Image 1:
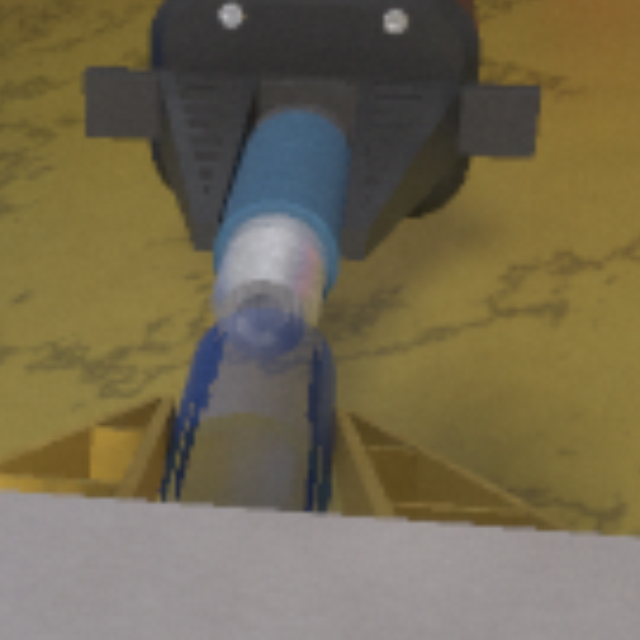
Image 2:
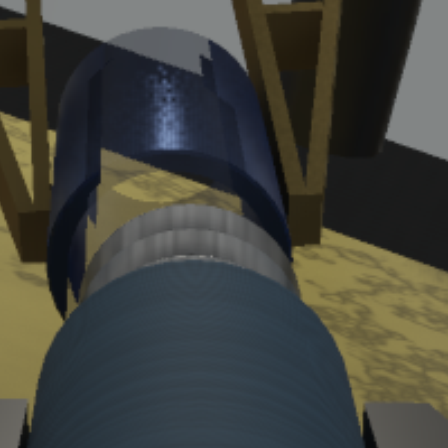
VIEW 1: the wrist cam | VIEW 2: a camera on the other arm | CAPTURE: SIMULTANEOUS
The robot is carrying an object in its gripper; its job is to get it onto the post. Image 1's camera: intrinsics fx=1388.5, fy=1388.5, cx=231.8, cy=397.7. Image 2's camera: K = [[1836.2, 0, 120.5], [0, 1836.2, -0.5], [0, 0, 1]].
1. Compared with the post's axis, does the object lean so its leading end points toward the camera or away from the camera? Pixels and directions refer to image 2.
Away

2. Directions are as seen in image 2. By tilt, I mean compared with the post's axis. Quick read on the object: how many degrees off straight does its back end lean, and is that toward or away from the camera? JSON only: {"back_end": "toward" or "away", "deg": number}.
{"back_end": "toward", "deg": 4}

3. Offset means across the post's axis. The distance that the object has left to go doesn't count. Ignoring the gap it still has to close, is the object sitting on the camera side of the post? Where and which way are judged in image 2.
No

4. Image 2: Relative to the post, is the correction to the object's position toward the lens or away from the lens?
Toward the lens

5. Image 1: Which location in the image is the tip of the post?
[262, 319]

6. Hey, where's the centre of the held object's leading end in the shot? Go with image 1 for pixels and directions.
[263, 374]

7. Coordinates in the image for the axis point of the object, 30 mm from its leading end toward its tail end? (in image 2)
[160, 139]

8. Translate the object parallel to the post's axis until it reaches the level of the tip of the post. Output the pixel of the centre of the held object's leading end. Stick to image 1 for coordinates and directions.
[271, 337]

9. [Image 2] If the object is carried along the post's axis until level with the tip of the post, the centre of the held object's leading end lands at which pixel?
[170, 320]

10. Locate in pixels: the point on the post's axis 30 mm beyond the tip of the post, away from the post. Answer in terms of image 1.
[240, 418]

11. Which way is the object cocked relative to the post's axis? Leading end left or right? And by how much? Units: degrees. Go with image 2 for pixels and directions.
Right, 1°

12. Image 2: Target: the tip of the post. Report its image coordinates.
[188, 285]

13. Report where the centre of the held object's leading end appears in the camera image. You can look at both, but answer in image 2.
[169, 265]

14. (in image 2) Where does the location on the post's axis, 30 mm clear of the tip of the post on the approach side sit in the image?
[184, 167]
